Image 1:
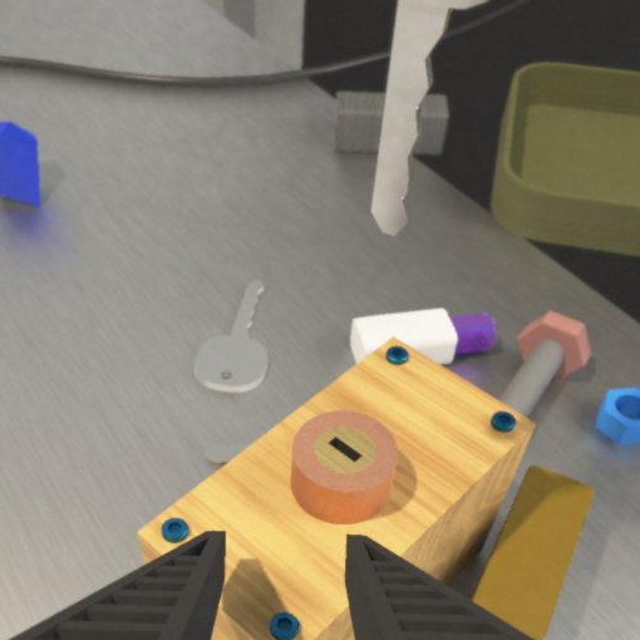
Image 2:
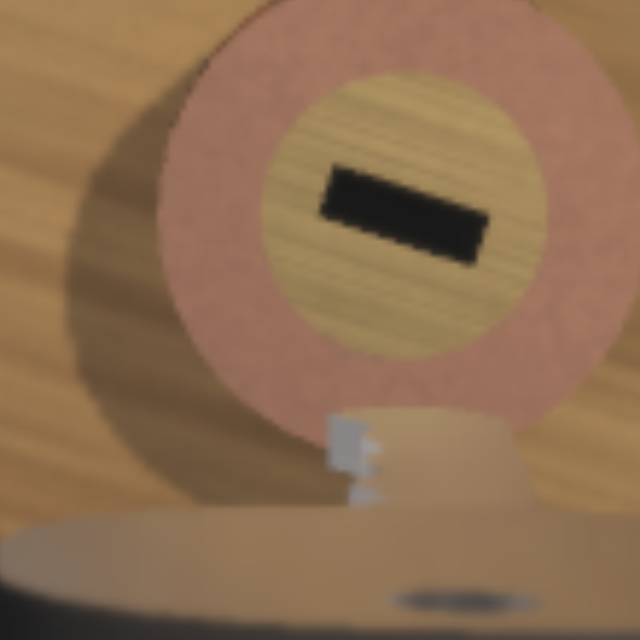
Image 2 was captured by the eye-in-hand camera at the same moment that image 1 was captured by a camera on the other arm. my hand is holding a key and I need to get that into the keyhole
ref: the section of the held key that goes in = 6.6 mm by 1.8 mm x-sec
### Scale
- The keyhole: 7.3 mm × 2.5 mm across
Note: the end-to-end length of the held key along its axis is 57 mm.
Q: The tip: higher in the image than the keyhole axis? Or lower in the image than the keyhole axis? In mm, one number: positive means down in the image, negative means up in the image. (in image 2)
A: +4.2
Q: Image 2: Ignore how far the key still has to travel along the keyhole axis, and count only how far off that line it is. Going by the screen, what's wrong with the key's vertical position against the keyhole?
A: It's low
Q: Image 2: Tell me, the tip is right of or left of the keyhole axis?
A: Left
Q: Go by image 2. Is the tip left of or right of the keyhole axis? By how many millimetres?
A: Left, 1.3 mm
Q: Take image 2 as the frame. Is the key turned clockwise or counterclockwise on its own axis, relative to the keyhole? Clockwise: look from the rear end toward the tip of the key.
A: Counterclockwise
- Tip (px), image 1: [390, 231]
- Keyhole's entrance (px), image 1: [345, 449]
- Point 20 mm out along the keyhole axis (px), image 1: [354, 379]
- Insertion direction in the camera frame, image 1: [-0.01, 0.61, 0.79]
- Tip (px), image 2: [405, 432]
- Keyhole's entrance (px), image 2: [404, 215]
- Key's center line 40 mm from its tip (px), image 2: [445, 591]
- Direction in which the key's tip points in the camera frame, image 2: [-0.01, -0.06, 1.00]
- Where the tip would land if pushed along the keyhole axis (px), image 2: [375, 310]
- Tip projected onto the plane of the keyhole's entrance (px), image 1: [358, 437]
